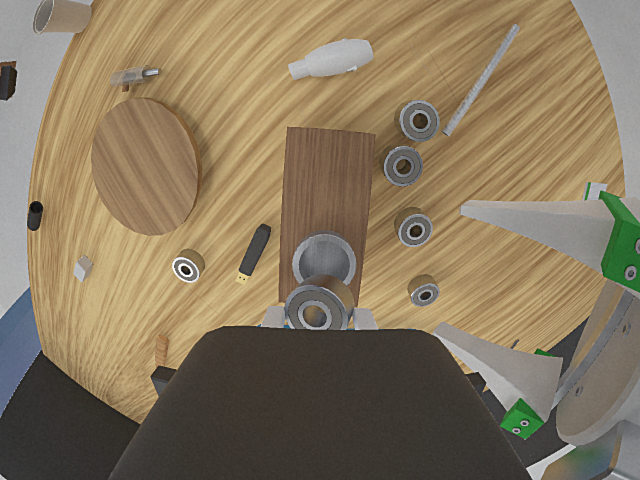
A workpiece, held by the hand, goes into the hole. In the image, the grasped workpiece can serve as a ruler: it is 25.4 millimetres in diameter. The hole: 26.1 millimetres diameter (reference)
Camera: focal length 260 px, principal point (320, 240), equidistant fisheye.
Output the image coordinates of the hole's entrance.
(324, 266)
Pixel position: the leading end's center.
(324, 302)
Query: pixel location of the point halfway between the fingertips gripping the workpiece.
(319, 311)
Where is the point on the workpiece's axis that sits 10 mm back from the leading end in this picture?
(316, 313)
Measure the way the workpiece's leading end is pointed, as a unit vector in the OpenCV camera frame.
[0.31, -0.20, 0.93]
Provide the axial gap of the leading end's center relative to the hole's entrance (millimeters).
27.3 mm
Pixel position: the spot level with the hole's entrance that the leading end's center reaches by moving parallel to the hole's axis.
(323, 279)
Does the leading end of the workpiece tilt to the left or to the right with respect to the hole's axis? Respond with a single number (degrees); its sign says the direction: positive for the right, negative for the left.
18
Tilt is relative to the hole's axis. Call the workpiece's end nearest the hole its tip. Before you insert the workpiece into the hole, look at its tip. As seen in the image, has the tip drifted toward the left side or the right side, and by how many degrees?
The right side, 18 degrees
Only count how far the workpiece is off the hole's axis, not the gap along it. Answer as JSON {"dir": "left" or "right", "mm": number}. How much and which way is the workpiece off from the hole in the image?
{"dir": "left", "mm": 0.8}
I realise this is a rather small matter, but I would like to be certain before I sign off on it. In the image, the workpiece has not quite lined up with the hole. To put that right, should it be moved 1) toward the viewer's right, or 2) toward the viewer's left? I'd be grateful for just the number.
1
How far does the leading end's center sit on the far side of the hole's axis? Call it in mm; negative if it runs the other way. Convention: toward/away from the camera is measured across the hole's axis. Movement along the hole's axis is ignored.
7.0
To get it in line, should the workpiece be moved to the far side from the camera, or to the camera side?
To the camera side, 7.0 mm.
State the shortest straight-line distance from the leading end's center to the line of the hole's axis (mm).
7.1 mm
